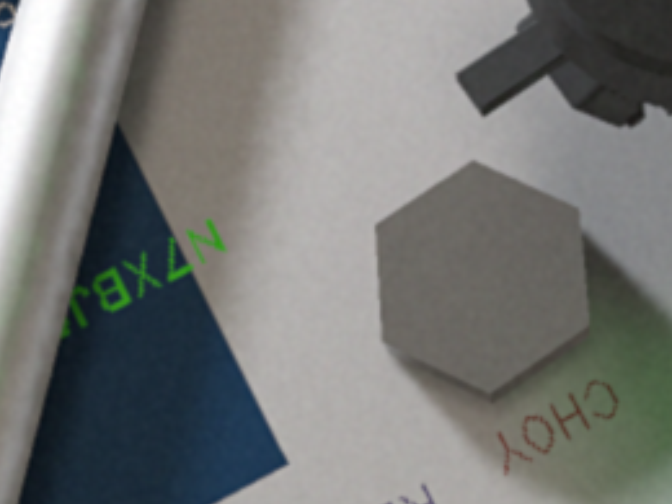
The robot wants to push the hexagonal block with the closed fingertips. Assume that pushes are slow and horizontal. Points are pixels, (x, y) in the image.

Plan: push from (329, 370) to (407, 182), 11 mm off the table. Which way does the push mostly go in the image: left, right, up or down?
up

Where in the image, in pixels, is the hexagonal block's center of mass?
(482, 281)

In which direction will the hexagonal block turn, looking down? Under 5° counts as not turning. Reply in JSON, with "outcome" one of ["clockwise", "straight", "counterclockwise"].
{"outcome": "clockwise"}
